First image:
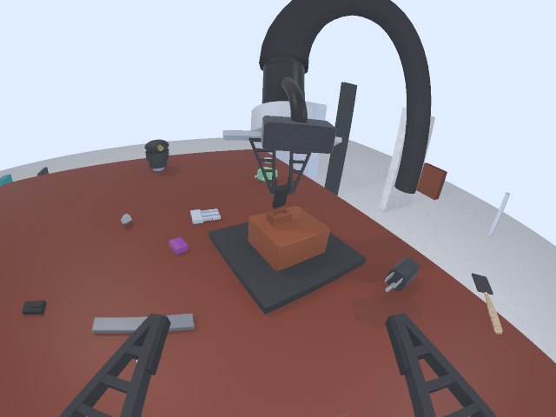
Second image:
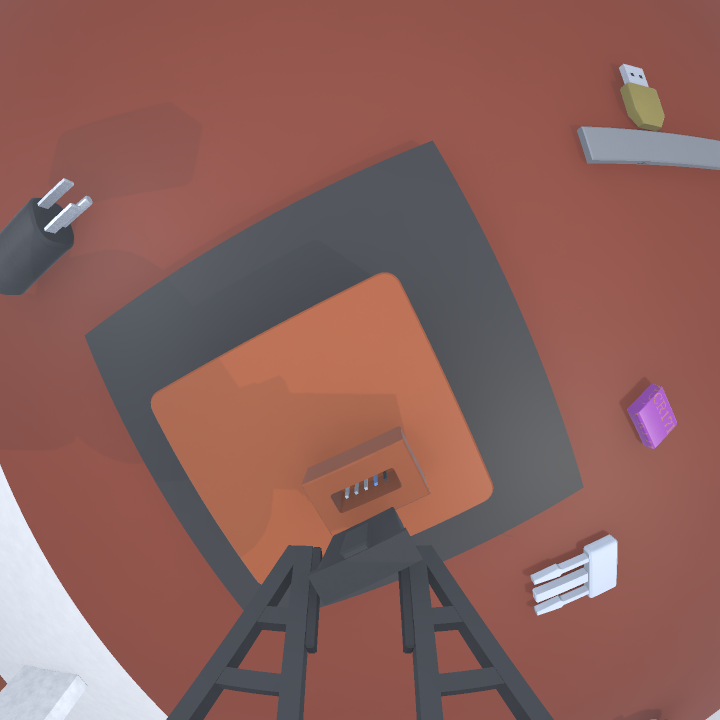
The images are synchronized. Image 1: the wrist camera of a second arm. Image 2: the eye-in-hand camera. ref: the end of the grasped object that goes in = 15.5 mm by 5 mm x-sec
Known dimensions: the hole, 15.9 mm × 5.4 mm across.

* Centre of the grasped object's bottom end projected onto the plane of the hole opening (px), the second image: (367, 522)
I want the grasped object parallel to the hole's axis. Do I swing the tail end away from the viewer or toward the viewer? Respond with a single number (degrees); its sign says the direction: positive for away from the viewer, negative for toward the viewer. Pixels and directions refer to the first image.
18.5
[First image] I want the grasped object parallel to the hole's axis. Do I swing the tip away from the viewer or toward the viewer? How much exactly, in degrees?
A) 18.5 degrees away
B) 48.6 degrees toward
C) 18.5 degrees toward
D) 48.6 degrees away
C
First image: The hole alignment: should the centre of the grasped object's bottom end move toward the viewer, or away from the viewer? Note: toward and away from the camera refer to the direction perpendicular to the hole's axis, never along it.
Toward
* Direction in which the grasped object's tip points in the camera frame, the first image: [-0.15, 0.68, 0.72]
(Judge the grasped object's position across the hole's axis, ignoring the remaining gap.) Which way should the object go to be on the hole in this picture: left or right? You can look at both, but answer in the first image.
right
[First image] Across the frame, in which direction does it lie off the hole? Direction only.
left
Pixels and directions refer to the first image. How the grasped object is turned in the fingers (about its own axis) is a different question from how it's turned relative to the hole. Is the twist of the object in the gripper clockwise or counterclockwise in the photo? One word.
counterclockwise
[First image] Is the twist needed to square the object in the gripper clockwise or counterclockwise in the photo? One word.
clockwise
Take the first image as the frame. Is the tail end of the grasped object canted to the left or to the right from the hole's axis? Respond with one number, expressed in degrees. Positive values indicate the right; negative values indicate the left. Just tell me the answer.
4.6
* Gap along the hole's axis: 3.9 mm
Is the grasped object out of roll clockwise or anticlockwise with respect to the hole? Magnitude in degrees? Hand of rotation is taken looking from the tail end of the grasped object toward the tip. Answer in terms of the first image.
1.3 degrees anticlockwise
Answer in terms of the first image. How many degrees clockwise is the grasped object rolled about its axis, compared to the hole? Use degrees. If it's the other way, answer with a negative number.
-1.3
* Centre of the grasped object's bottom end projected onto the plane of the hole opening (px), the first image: (278, 208)
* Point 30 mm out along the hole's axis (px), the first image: (282, 188)
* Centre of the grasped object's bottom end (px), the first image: (278, 205)
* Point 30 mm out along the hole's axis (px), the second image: (365, 568)
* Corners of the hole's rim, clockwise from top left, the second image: (329, 495), (392, 467), (403, 486), (340, 513)
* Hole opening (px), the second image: (366, 491)
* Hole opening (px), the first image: (279, 212)
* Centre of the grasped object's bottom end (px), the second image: (367, 530)
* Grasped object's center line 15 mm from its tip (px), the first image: (280, 196)
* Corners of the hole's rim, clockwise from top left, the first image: (272, 212), (283, 209), (286, 211), (275, 214)
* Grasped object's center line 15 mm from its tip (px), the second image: (366, 546)
